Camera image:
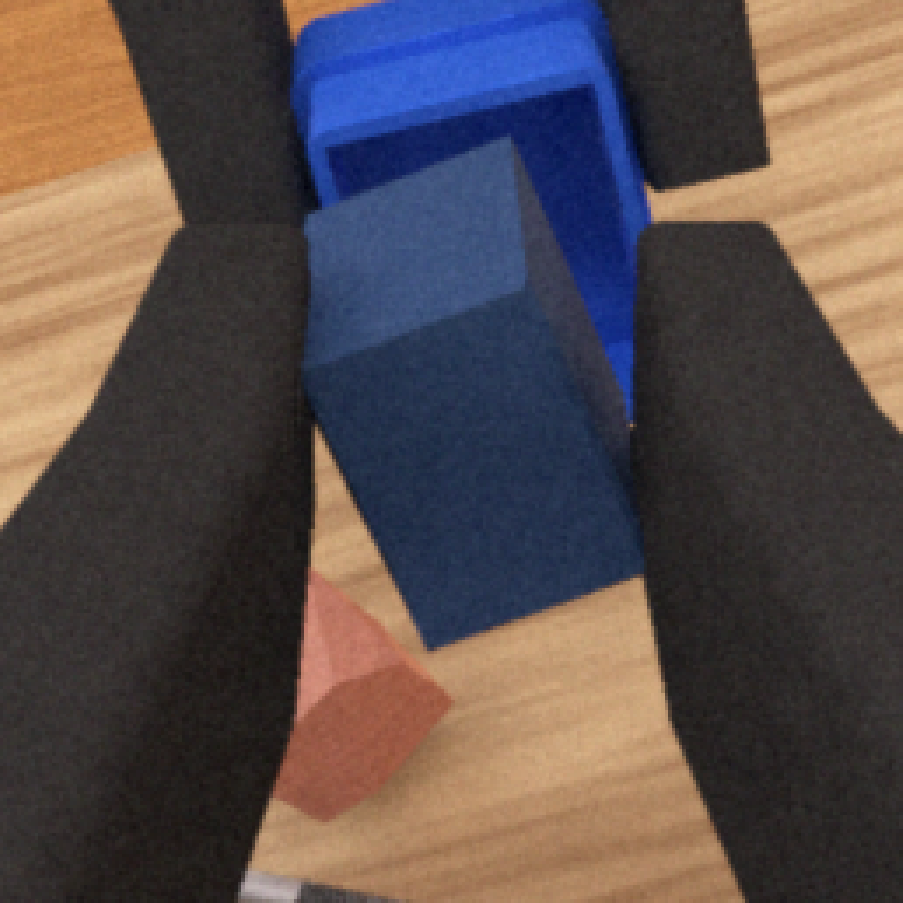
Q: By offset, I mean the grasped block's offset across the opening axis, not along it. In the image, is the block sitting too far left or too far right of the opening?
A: Left
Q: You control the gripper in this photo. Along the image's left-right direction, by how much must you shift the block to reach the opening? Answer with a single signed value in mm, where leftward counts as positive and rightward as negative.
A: -3 mm
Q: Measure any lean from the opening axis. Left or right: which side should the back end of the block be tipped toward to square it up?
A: Right
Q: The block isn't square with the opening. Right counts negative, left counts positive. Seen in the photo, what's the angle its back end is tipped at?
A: 3°
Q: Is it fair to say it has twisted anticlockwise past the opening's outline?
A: Yes
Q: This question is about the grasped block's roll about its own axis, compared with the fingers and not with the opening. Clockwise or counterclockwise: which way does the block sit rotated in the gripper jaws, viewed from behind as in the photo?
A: Counterclockwise
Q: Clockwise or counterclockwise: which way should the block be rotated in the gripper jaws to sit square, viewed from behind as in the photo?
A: Clockwise
